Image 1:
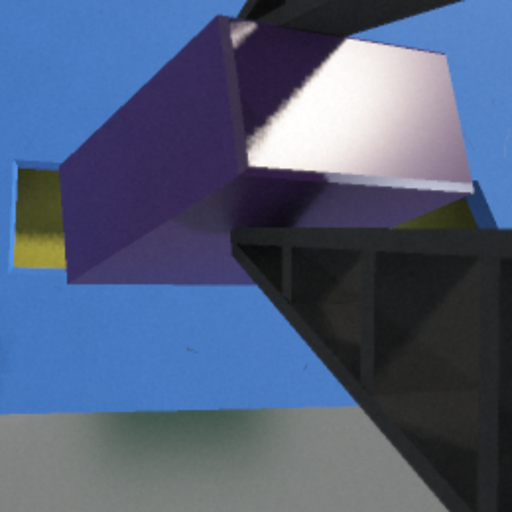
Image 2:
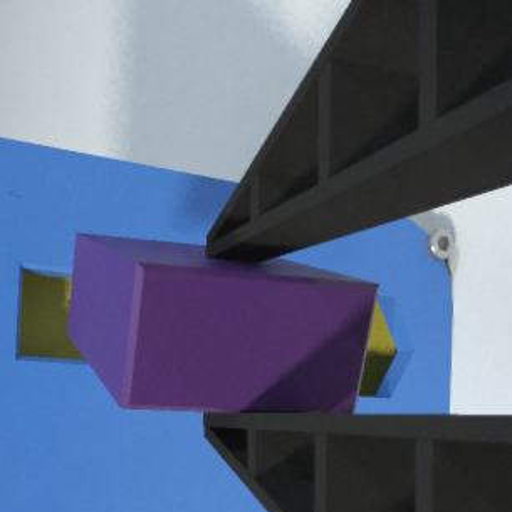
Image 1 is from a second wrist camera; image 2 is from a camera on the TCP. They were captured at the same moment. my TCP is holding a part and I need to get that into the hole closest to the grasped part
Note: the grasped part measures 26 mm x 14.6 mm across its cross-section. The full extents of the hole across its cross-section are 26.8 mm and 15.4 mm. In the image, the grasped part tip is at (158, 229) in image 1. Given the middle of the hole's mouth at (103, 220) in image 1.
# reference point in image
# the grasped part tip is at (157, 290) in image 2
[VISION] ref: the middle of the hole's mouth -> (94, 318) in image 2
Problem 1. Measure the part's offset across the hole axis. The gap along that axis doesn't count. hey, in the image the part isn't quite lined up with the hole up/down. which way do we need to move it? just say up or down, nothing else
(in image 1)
up

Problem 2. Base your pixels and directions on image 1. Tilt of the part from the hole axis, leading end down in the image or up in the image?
down

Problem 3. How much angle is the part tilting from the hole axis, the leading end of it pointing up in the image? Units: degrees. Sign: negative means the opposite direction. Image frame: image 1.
-16.6

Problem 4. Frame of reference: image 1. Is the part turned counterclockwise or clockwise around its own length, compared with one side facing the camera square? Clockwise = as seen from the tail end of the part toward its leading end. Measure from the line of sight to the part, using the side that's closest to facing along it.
clockwise

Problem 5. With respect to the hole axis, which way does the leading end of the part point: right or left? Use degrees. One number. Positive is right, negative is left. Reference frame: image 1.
-9.3
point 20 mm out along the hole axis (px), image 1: (142, 220)
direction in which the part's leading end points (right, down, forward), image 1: [-0.45, 0.29, 0.84]
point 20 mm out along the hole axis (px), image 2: (139, 304)
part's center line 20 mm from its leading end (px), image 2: (197, 313)
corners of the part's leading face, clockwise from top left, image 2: (79, 237), (241, 253), (229, 339), (71, 329)
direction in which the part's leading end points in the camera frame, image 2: [-0.24, -0.28, 0.93]
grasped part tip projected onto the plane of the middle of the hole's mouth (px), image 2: (94, 311)
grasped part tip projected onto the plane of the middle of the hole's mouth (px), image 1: (103, 228)

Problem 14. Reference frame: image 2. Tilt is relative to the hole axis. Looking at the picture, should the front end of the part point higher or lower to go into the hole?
lower

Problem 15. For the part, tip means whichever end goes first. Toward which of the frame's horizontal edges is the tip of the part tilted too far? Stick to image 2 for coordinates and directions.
Toward the top edge
